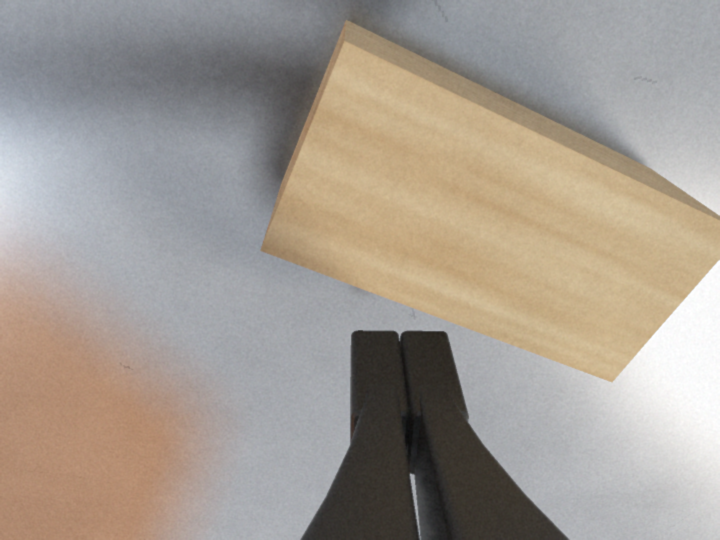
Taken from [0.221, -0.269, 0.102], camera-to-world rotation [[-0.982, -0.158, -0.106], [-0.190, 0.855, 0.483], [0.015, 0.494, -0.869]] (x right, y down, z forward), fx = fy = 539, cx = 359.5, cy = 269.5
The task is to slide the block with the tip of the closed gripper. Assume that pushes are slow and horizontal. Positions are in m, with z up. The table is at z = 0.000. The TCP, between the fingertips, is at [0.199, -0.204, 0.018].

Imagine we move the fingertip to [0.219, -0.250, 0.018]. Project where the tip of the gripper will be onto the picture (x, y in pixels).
[338, 107]

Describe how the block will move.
It slides, and turns clockwise by about 40° (seen from above).

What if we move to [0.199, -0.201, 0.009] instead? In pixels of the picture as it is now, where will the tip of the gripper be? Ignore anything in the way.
[391, 339]

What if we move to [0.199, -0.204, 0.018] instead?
[398, 357]

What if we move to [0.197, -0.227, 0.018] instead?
[439, 258]

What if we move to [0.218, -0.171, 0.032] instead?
[274, 517]

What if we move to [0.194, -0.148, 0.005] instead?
[368, 492]

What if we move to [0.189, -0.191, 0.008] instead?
[425, 378]
